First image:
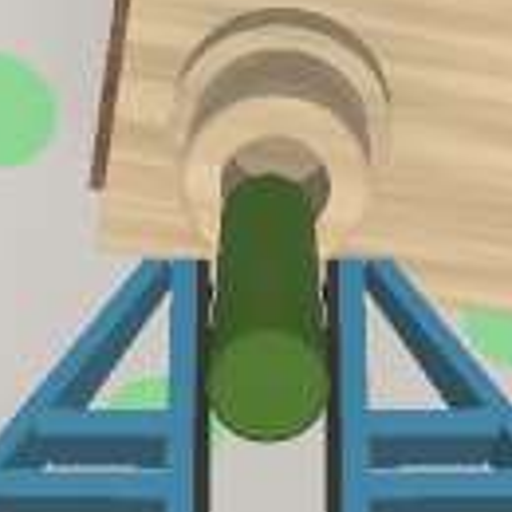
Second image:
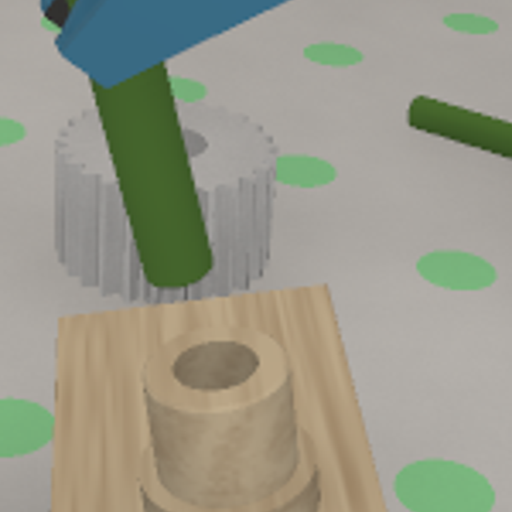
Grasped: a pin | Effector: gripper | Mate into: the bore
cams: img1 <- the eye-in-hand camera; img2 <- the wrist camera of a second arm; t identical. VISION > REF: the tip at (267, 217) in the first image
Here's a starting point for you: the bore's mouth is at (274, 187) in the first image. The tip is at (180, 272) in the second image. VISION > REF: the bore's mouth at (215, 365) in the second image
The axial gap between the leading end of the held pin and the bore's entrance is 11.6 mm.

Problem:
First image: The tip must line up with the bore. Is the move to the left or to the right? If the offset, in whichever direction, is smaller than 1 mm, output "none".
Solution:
none

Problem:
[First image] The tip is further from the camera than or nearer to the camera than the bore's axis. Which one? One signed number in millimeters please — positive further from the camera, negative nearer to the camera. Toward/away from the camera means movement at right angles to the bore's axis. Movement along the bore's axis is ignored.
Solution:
-2

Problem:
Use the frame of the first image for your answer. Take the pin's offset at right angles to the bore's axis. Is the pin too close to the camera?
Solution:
Yes.

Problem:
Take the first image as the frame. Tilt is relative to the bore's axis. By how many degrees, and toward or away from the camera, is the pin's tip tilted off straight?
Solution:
6 degrees, away from the camera.

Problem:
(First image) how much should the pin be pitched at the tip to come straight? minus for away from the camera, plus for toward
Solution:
+6°

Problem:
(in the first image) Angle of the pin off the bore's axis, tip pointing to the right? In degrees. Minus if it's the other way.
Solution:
-2

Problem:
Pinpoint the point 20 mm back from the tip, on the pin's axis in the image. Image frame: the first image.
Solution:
(267, 309)

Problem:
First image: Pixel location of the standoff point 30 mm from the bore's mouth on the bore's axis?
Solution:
(257, 360)

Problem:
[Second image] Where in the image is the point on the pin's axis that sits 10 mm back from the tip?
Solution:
(156, 181)

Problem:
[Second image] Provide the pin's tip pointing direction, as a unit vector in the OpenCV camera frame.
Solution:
[0.20, 0.82, 0.54]

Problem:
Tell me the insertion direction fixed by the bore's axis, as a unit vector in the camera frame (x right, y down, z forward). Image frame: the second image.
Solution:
[0.09, 0.83, 0.56]

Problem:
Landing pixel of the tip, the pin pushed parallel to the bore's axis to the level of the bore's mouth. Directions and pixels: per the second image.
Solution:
(193, 370)

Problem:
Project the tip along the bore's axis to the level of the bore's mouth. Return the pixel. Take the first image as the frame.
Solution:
(273, 160)
